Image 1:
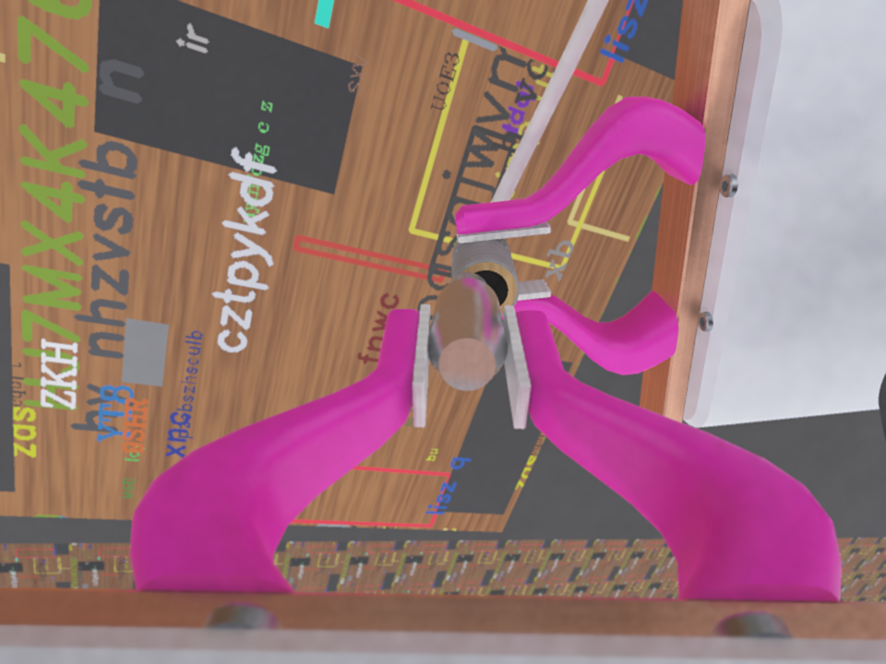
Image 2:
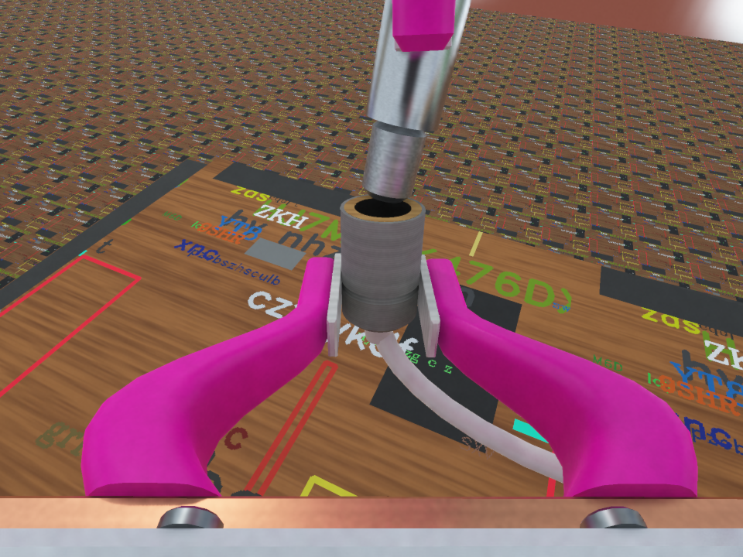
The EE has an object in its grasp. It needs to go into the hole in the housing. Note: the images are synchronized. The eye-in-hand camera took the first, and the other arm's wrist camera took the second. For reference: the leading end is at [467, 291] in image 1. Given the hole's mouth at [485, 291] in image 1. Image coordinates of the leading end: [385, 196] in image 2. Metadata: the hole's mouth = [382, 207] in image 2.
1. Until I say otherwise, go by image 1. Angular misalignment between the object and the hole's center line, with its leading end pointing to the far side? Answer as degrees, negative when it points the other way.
10
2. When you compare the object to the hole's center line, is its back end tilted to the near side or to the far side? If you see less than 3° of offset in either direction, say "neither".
near side
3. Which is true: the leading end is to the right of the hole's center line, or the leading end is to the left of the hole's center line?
left
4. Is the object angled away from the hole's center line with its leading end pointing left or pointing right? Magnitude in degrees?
0°
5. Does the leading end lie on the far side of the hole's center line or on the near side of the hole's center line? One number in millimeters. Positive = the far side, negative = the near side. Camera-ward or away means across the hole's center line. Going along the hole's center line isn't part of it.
-1
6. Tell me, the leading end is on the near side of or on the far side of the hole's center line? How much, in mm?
1 mm to the near side
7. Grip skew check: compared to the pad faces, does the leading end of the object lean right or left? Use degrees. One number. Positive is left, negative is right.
-2
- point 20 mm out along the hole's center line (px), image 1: [490, 333]
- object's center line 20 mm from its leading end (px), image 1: [467, 318]
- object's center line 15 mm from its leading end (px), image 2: [402, 115]
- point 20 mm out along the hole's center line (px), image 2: [387, 89]
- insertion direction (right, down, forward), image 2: [-0.02, 0.87, 0.49]
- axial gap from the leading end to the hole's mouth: 1 mm
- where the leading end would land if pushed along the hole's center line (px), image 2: [385, 200]
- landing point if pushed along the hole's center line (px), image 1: [467, 290]
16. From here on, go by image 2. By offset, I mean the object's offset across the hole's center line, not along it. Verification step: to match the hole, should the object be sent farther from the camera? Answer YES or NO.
NO
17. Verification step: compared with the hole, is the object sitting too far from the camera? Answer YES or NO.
YES
